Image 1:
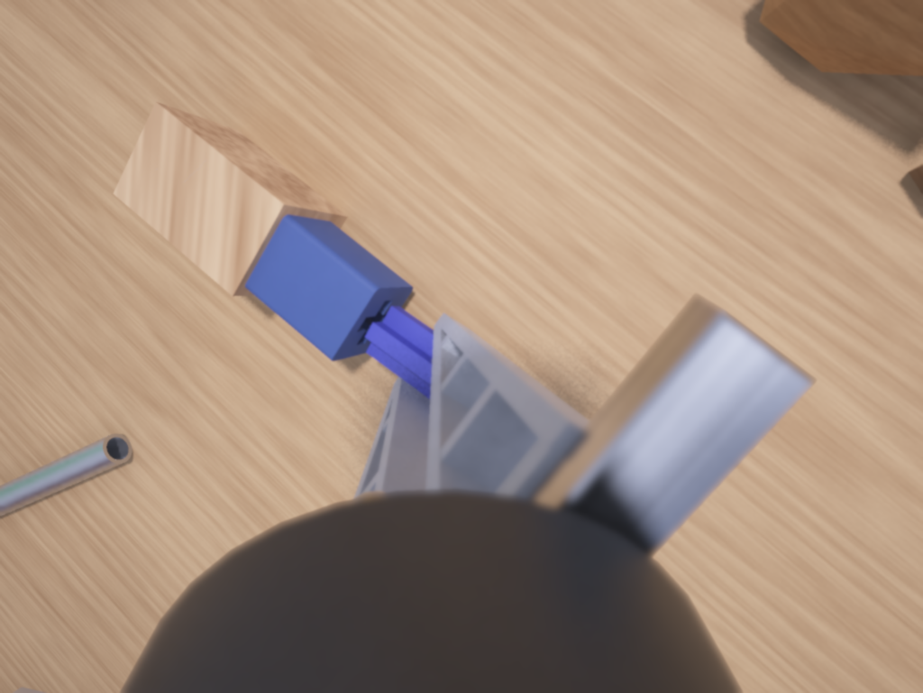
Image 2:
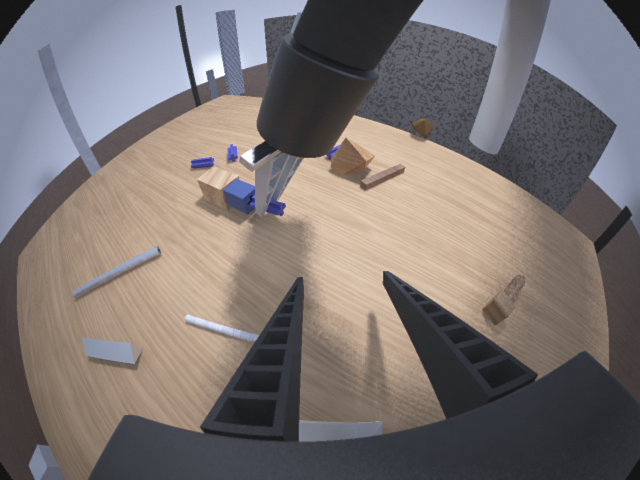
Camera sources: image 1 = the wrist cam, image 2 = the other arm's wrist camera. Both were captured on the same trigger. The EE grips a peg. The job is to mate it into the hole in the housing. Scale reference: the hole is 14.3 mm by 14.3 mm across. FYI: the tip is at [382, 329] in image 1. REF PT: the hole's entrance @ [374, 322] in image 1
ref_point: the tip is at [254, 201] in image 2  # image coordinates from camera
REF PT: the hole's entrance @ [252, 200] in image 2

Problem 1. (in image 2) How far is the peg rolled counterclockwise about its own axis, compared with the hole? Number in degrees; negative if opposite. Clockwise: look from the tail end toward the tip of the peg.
-2
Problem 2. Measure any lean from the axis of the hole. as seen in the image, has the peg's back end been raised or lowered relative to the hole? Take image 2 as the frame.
it's been raised.
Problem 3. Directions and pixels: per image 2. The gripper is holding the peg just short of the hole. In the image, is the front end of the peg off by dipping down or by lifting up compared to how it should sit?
down
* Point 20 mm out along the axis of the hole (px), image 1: [433, 370]
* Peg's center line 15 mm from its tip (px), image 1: [427, 361]
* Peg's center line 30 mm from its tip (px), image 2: [278, 208]
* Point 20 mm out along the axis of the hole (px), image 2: [266, 207]
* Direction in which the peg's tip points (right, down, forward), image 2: [-0.89, -0.32, 0.31]
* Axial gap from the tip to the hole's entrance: 2.8 mm
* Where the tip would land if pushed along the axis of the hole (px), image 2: [252, 200]
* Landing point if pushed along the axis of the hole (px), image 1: [374, 322]
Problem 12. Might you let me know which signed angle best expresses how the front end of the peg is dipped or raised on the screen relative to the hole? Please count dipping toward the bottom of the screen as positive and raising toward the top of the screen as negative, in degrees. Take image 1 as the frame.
+4°
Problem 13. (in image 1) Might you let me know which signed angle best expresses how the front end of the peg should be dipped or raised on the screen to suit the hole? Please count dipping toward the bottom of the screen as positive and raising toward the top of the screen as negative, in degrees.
-4°
